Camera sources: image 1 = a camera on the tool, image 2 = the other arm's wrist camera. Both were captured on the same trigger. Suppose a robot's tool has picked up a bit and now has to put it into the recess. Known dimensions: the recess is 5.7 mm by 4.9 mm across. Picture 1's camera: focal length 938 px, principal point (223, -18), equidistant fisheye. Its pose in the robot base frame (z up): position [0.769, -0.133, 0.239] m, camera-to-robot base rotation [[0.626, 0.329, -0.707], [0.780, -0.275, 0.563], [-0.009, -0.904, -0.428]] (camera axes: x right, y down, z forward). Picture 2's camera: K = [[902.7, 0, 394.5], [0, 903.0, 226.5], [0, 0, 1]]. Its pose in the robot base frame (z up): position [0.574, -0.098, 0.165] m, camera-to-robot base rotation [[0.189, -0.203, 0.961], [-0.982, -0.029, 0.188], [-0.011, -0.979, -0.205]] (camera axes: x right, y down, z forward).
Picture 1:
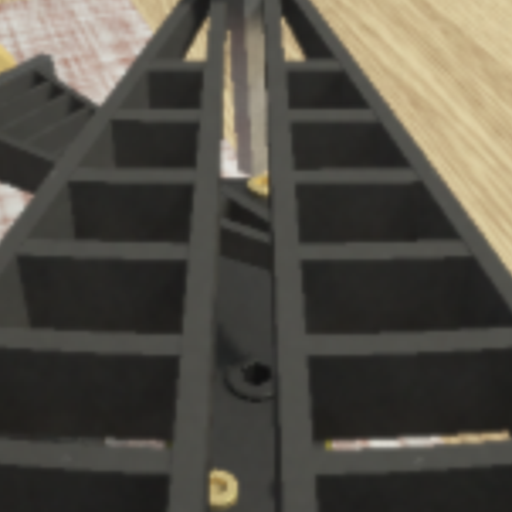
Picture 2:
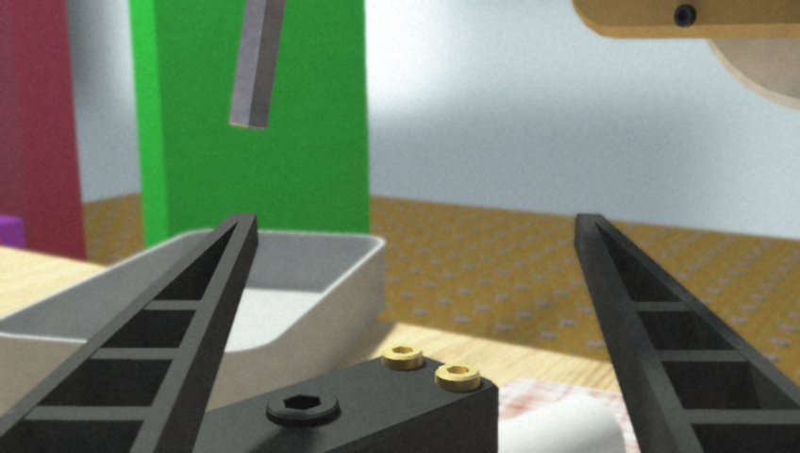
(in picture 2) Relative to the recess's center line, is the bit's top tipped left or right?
Right
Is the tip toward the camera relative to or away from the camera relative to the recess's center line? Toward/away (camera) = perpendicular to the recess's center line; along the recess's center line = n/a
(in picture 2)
Toward
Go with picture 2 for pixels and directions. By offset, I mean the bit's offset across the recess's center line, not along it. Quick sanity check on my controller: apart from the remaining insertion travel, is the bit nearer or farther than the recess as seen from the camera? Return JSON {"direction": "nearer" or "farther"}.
{"direction": "nearer"}
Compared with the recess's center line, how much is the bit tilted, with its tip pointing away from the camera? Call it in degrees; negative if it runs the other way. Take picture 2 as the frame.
-4
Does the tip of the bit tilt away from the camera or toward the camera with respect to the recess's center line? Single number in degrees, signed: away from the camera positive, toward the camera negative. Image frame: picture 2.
-4
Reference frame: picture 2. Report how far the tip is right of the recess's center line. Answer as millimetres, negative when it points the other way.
-5.8
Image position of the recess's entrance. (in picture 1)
(256, 373)
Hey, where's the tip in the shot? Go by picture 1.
(253, 165)
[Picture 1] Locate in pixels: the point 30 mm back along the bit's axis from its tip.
(245, 8)
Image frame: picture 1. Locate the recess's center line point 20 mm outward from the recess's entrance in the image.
(257, 290)
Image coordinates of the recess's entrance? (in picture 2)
(302, 401)
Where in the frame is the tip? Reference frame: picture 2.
(247, 127)
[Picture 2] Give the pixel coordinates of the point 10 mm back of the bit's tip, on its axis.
(259, 47)
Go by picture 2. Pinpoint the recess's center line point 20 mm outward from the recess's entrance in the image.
(297, 263)
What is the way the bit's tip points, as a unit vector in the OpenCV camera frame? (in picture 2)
[-0.16, 0.98, 0.12]
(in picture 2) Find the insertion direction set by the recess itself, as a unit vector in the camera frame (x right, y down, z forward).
[0.01, 0.98, 0.20]
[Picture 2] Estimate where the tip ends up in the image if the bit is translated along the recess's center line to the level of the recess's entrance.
(260, 417)
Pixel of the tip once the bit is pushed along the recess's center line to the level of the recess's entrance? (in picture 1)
(250, 342)
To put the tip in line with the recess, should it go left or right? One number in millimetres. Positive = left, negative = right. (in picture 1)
-1.0
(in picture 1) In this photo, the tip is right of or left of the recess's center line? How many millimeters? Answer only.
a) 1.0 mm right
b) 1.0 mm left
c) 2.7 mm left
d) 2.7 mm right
b
